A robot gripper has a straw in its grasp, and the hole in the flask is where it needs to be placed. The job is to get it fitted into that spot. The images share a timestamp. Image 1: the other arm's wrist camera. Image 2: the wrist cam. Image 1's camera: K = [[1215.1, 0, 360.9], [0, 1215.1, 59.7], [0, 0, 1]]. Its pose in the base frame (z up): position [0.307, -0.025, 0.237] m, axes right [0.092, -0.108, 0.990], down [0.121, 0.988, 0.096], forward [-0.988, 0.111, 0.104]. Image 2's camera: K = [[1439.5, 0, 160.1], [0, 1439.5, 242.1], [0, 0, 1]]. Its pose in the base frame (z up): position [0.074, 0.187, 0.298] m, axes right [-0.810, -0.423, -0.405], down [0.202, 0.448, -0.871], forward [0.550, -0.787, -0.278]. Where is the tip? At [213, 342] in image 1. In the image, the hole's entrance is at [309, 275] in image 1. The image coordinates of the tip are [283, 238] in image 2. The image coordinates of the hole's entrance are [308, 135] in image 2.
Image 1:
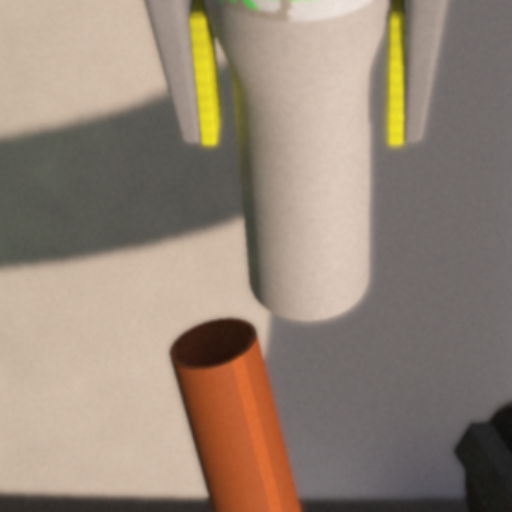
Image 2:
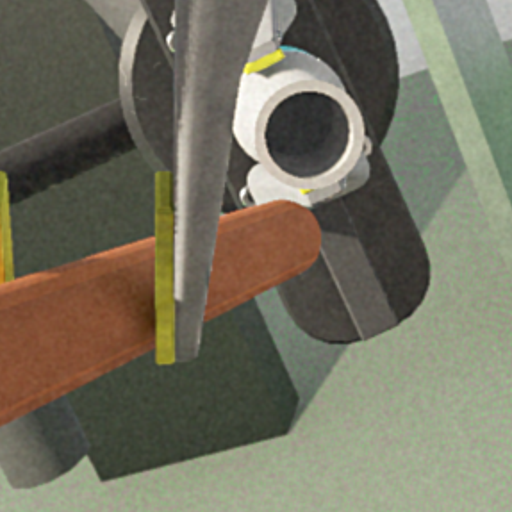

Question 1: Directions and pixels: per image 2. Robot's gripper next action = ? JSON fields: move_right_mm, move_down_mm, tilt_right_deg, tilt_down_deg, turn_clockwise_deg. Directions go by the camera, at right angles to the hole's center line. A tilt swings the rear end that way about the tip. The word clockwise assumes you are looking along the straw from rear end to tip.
{"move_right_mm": 3.4, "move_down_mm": -13.9, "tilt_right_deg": 19, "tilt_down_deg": 3, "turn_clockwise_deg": 0}
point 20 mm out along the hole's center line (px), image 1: [312, 380]
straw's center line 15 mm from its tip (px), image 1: [240, 446]
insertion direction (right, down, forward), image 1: [0.00, -0.81, -0.59]
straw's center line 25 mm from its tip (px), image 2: [226, 261]
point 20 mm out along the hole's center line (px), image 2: [321, 150]
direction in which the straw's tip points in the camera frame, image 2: [0.35, -0.11, 0.93]
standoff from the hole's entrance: 2 mm
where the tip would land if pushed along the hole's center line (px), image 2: [282, 235]
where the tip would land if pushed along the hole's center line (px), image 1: [212, 331]
